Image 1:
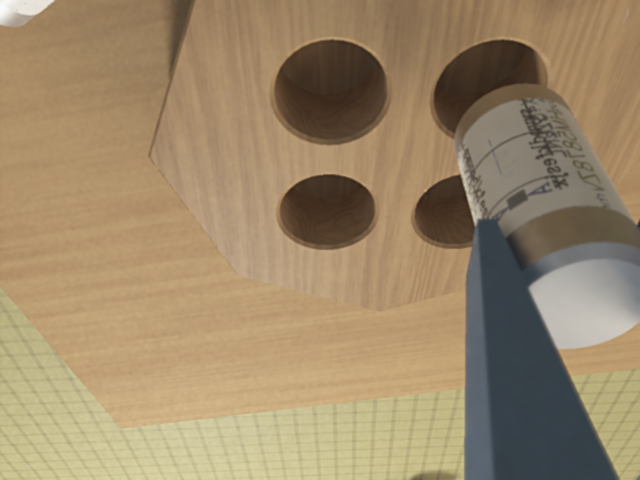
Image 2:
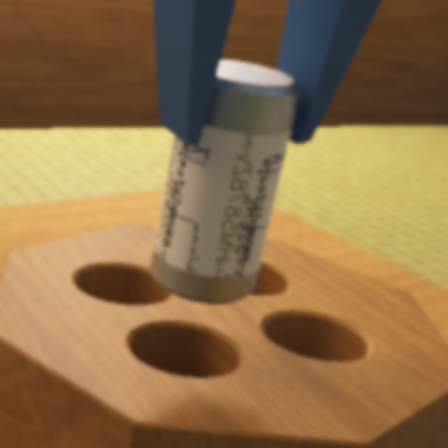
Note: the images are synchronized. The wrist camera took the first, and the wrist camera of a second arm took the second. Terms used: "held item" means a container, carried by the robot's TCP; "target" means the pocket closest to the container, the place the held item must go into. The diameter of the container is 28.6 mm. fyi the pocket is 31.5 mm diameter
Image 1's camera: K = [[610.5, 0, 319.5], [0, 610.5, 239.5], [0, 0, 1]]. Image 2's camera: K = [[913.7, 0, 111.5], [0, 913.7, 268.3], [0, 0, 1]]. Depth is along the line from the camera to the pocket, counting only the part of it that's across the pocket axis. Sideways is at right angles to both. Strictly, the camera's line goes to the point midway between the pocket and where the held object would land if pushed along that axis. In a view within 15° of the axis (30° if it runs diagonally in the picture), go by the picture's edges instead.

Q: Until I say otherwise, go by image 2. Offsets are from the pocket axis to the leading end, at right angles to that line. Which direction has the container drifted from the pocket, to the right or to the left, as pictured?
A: It has drifted to the right.

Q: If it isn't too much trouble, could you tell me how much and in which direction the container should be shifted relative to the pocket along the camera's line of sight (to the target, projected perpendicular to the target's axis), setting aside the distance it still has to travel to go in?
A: 1.8 mm away from the camera

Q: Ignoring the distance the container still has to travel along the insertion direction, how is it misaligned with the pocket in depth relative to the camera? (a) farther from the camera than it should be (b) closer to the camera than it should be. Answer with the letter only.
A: b

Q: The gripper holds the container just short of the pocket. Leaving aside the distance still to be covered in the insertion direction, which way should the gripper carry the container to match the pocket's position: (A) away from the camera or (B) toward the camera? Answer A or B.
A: A

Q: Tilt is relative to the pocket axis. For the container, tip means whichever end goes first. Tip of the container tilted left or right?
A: Left

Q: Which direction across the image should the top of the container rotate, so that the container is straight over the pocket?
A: Left

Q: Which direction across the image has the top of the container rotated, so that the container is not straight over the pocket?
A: Right
